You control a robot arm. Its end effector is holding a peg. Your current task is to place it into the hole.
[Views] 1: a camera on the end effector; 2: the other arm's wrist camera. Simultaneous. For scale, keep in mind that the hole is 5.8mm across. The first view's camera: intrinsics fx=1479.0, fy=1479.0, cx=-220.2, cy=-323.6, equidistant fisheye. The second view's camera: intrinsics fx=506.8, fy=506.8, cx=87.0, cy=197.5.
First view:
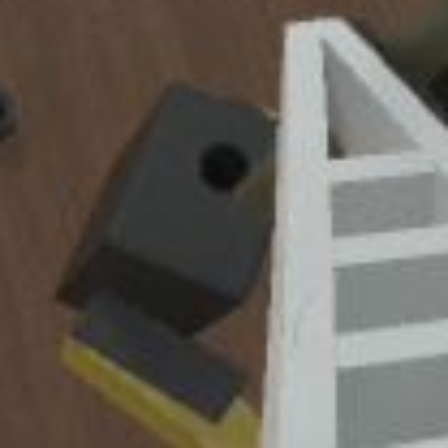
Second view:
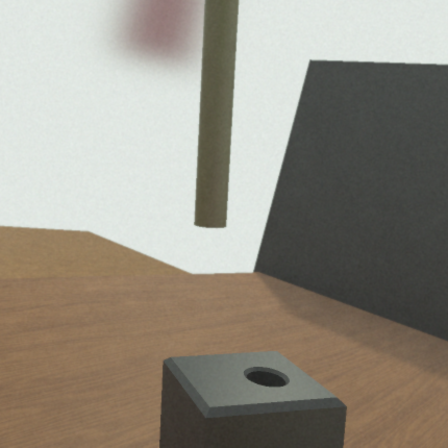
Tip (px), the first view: (255, 199)
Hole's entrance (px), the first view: (226, 167)
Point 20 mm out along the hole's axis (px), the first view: (276, 115)
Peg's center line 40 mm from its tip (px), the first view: (403, 64)
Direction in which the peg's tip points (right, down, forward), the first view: [0.01, 0.56, 0.83]
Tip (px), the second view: (210, 225)
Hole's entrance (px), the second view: (266, 376)
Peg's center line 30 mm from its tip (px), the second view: (221, 13)
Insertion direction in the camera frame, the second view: [-0.02, 0.99, 0.12]
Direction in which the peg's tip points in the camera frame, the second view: [-0.02, 0.99, 0.12]
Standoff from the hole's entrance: 2.41 cm
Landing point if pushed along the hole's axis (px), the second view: (202, 381)
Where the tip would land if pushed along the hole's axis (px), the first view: (195, 251)
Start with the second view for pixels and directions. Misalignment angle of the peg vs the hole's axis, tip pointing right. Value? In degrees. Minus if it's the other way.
0
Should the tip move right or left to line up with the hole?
Right
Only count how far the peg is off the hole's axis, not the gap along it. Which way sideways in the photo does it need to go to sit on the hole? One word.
right
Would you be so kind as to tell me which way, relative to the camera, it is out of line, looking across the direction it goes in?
Toward the camera
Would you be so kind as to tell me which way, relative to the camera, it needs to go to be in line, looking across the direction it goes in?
Away from the camera
